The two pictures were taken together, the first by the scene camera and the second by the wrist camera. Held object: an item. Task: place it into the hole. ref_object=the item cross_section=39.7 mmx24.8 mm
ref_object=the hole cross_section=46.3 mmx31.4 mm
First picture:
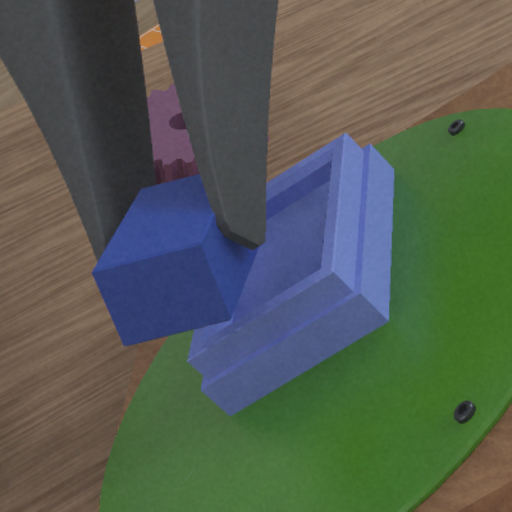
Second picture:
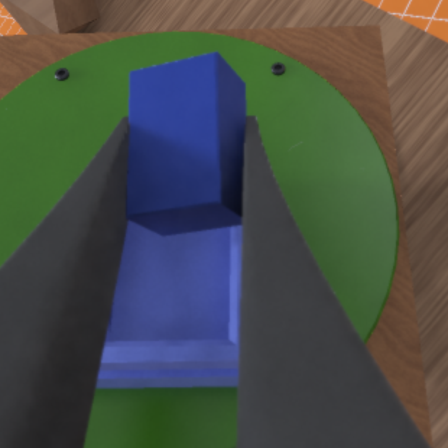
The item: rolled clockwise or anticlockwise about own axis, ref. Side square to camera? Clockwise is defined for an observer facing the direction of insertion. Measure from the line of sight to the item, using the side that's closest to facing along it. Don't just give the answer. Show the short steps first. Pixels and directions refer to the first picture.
Across its leading end, its midline runs from [150, 300] to [247, 276]
Square to the camera, that would run from [149, 310] to [247, 267]
So it's rolled about 23° clockwise
Answer: clockwise
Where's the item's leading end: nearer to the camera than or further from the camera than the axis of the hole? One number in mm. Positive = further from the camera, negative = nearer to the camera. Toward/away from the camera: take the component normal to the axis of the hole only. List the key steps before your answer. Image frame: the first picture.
The first picture: leading end at [198, 288], hole at [270, 239]
The second picture: leading end at [205, 159], hole at [170, 252]
Let g be the gap along the axis, d the offset away from the first picture's camera, and s the offset downward in the first picture
s ≈ 19.5 mm
In the first picture it looks 3.6 mm out along the axis: 0.91 g + 0.42 d - 0.01 s = 3.6
In the second picture it looks 20.2 mm out along the axis: 0.42 g - 0.89 d + 0.16 s = 20.2
Solving: g = 10.7 mm, d = -14.1 mm
Answer: -14.1
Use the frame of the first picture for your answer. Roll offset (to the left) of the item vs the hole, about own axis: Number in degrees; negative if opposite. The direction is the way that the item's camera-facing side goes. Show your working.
Across its leading end, its midline runs from [150, 300] to [247, 276]
Matched to the hole, that would run from [150, 300] to [247, 276]
So it's rolled about 0°
Answer: 0
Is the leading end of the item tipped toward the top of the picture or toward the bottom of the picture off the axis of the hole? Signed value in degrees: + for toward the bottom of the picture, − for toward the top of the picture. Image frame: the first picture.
+21
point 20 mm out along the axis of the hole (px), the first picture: [216, 186]
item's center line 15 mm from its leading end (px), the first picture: [175, 233]
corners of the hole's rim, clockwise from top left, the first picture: [231, 215], [326, 155], [314, 267], [208, 332]
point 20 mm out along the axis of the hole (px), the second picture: [159, 218]
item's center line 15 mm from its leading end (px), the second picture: [180, 139]
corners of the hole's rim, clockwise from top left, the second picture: [120, 177], [231, 175], [228, 337], [102, 339]
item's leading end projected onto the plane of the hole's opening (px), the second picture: [209, 178]
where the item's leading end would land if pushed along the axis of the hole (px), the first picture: [229, 317]
